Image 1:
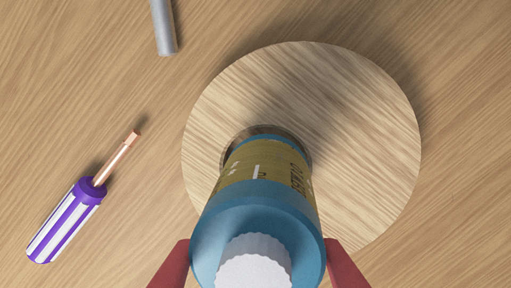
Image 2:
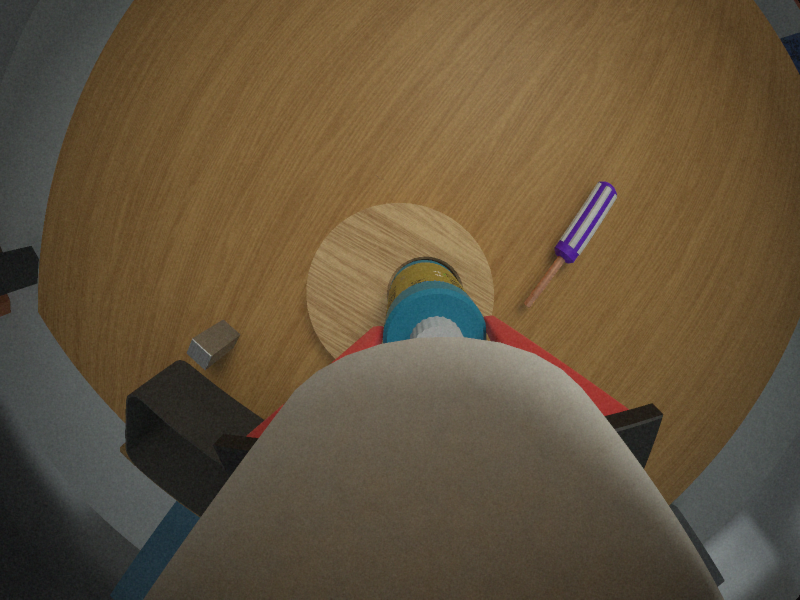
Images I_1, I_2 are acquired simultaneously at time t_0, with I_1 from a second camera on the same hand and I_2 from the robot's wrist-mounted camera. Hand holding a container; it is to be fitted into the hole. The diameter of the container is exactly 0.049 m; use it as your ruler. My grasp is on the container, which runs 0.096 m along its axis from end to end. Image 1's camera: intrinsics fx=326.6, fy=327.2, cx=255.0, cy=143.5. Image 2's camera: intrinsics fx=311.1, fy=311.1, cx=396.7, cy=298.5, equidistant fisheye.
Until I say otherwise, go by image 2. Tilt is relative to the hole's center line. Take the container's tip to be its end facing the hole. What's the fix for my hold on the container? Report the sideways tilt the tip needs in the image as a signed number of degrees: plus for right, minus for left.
3°

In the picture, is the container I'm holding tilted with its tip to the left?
Yes
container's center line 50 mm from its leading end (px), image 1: [261, 214]
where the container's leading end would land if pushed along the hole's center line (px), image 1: [267, 171]
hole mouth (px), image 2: [425, 295]

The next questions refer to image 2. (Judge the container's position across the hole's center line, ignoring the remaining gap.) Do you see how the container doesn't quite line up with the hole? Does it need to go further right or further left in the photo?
It needs to go further right.

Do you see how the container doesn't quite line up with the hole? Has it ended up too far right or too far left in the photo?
It's ended up too far left.
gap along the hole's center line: 1.2 mm
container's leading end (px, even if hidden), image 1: [267, 172]
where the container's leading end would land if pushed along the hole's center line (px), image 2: [423, 293]
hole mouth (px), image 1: [265, 169]
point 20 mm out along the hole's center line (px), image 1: [265, 183]
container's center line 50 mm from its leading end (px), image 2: [429, 316]
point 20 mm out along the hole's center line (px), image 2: [426, 302]
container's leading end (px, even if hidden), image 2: [423, 293]
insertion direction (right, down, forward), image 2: [0.06, -0.26, 0.96]
